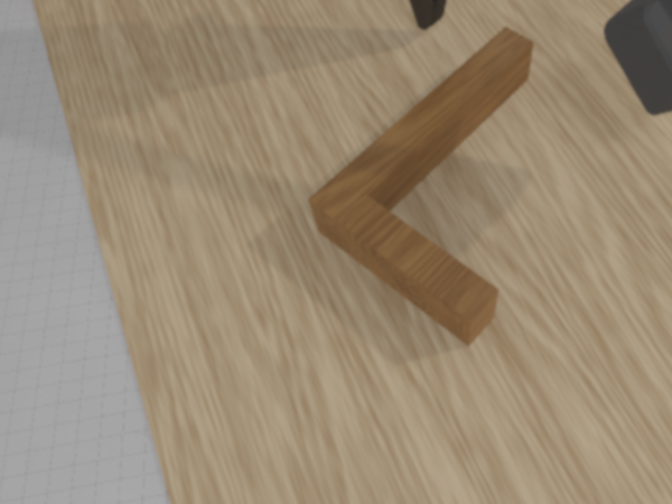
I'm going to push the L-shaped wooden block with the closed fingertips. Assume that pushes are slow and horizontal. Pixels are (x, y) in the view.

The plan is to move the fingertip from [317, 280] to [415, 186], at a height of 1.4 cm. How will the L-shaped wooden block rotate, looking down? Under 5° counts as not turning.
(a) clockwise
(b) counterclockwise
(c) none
c
